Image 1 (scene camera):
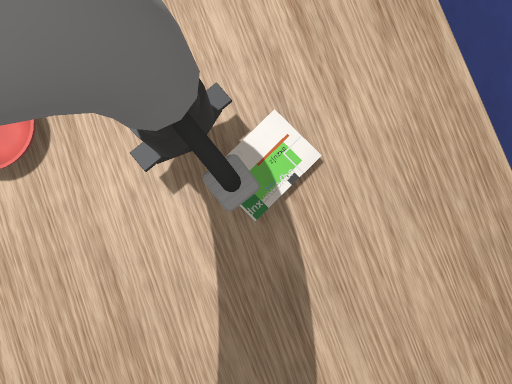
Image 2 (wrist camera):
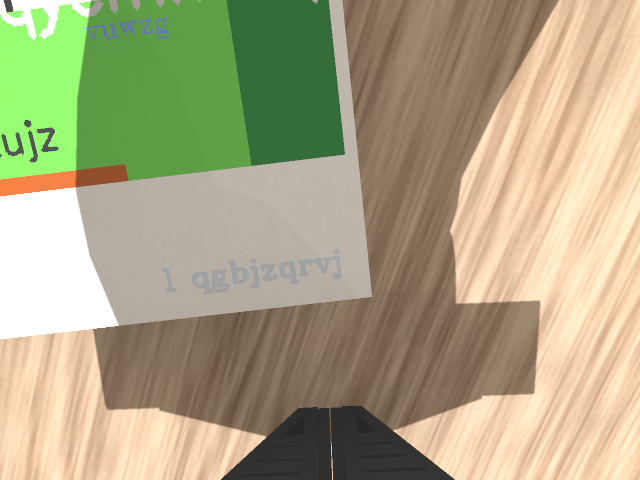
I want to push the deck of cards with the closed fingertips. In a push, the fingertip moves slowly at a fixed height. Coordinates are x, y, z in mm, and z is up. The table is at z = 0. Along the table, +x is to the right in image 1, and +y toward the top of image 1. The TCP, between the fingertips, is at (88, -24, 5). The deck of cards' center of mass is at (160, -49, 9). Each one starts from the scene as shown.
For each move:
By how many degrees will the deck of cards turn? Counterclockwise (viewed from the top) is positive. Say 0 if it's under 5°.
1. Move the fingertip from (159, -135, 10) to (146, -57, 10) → -27
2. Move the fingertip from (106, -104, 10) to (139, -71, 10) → 0
